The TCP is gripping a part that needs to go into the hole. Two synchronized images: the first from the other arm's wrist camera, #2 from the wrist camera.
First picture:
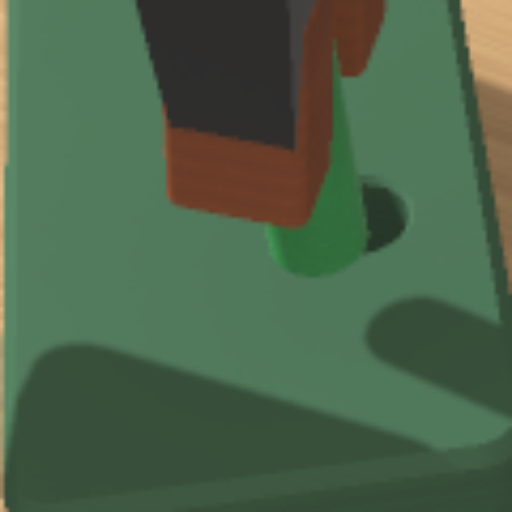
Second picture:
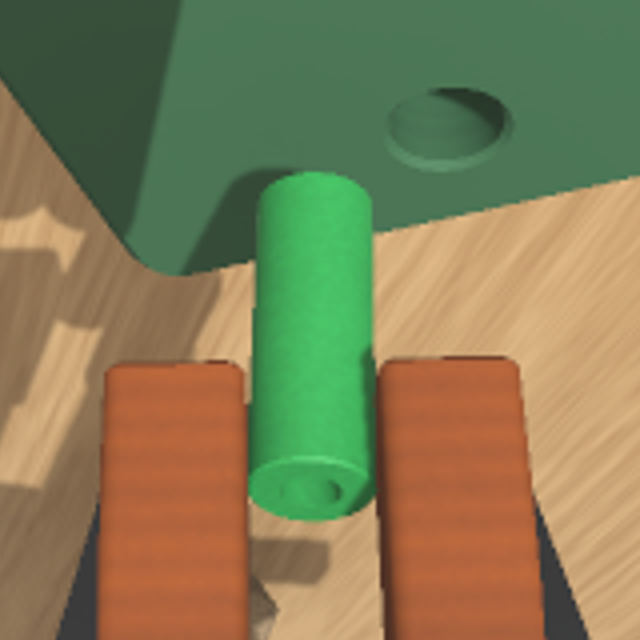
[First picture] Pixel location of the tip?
x=319, y=239
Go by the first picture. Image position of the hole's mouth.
x=359, y=214
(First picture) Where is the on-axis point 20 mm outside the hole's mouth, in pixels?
x=338, y=63
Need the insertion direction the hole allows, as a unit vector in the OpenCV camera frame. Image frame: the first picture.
[0.04, 0.72, 0.69]
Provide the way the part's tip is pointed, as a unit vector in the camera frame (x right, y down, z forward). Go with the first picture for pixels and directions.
[0.06, 0.69, 0.72]
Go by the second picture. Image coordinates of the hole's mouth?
x=447, y=130
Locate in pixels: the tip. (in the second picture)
x=314, y=208
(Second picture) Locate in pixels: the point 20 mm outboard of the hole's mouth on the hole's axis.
x=470, y=333
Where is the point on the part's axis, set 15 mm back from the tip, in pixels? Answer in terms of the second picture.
x=312, y=368
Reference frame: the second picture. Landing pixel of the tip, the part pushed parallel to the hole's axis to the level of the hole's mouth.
x=311, y=132
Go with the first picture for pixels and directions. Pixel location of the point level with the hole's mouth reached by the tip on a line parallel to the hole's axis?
x=328, y=297
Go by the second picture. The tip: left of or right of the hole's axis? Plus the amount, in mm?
Left, 11.4 mm
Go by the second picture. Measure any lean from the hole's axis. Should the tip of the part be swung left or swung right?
It should be swung left.
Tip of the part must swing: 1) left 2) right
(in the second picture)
1
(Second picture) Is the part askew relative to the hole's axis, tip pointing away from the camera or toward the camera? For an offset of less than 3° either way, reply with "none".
none
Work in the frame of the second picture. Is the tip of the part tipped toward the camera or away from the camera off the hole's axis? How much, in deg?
Away, 1°
